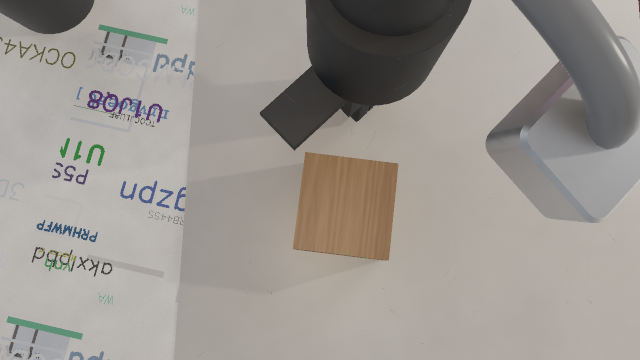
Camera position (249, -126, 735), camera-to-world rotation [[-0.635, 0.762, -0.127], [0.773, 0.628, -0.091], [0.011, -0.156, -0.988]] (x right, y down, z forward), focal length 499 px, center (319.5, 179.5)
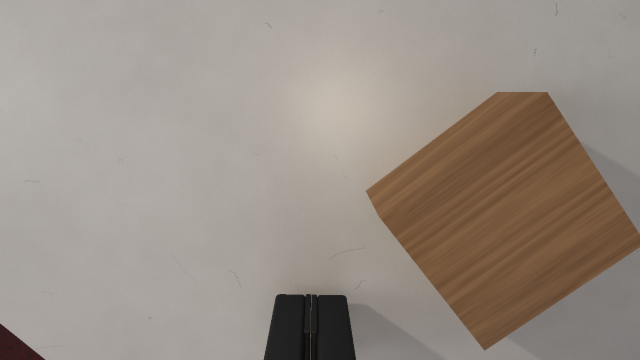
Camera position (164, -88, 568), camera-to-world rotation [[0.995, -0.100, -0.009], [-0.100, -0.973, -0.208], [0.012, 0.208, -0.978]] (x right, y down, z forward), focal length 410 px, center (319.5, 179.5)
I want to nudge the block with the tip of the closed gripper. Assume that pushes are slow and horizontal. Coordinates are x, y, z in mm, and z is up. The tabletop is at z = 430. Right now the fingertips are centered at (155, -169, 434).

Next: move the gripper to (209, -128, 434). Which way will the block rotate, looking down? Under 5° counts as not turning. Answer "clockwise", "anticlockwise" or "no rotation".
clockwise
